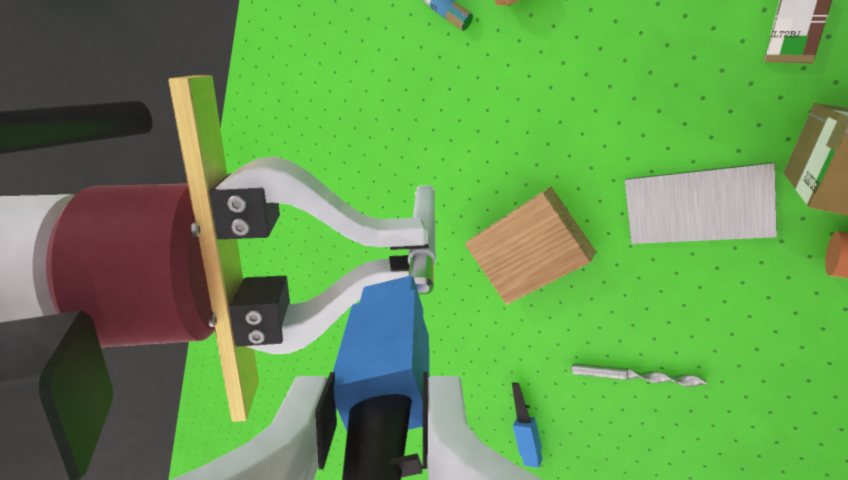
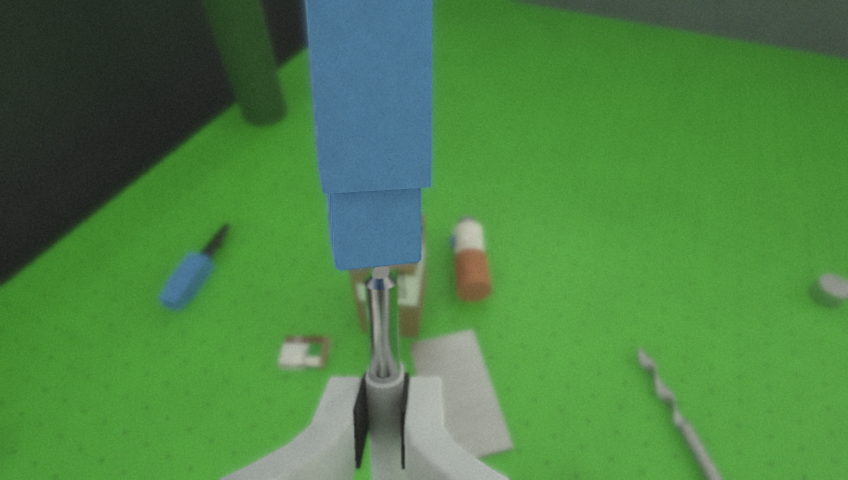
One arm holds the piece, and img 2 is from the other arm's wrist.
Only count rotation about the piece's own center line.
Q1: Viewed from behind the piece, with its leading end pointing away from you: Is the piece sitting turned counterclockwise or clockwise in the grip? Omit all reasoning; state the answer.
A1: Counterclockwise
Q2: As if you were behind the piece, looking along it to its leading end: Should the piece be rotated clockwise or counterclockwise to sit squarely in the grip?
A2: Clockwise
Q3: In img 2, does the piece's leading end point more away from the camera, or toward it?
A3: Away
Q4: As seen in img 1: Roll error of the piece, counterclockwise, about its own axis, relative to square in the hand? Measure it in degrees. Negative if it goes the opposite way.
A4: 15
